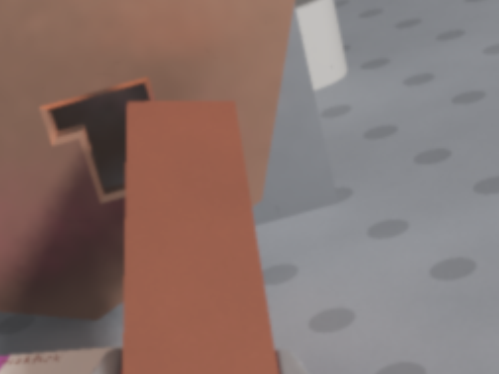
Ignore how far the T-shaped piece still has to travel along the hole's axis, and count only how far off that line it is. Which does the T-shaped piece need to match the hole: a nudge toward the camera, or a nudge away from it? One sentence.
It needs a nudge away from the camera.
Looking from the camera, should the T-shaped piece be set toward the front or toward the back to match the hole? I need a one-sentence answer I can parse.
It should be set toward the back.
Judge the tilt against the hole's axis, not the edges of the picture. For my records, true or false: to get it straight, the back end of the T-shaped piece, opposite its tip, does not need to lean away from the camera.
True
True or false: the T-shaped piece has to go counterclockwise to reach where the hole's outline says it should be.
True.
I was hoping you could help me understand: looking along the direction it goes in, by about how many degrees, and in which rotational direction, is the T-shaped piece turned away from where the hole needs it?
15° clockwise
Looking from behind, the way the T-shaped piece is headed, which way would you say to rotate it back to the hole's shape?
Counterclockwise.
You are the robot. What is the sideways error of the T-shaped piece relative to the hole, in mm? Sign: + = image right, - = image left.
+12.8 mm
